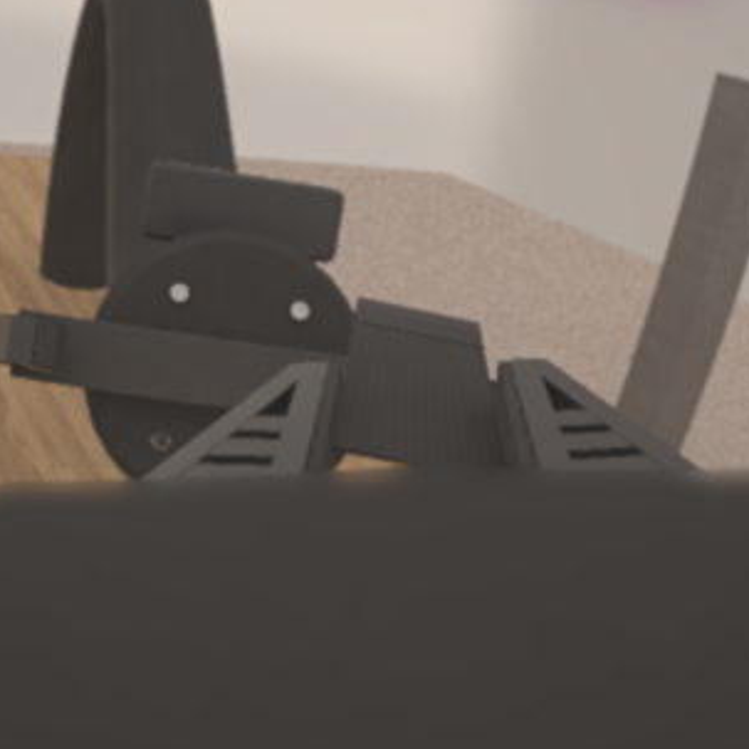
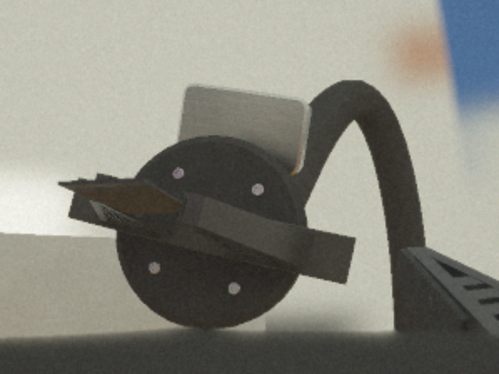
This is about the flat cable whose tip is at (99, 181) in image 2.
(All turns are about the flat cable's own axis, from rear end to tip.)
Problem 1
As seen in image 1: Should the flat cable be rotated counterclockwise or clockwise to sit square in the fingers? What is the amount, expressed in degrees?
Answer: counterclockwise, 14.2 degrees
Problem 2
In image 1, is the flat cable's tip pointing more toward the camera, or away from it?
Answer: away
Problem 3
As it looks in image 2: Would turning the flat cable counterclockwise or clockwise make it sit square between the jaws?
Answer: clockwise
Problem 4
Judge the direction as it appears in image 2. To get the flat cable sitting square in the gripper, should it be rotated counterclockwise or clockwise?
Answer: clockwise
